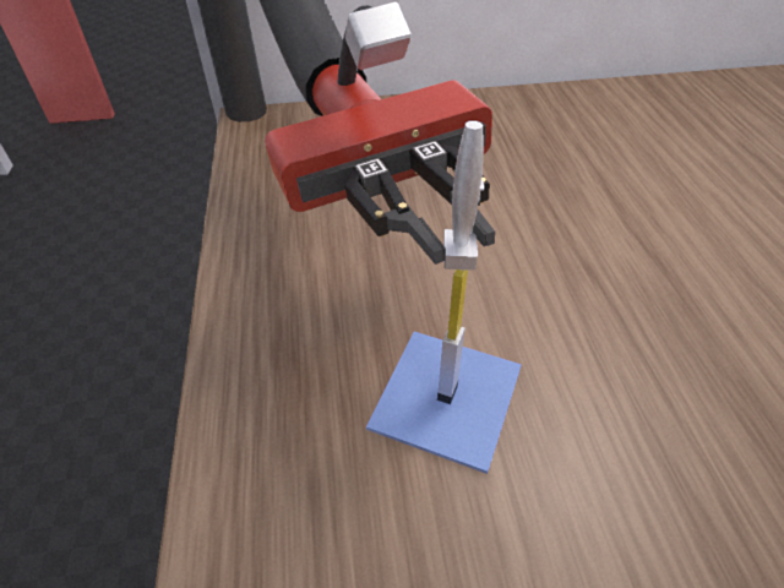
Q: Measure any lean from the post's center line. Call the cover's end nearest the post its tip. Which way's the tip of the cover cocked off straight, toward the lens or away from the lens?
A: Toward
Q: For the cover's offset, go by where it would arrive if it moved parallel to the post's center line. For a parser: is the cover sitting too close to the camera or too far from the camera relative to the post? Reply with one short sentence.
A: It is too close to the camera.
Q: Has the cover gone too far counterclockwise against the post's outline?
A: Yes
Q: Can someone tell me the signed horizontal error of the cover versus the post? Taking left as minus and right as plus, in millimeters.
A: -2 mm
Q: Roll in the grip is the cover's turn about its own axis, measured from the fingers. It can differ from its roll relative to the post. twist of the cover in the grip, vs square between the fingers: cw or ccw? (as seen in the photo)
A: cw
